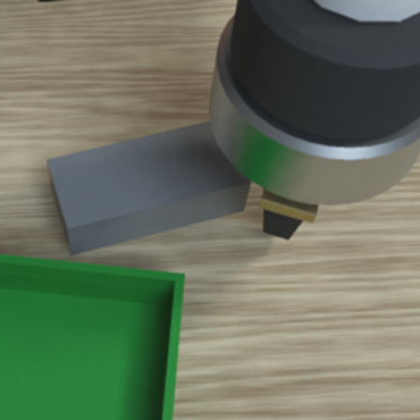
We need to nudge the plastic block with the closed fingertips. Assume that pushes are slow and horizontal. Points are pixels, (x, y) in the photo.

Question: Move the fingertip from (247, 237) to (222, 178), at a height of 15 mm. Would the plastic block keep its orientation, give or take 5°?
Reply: No
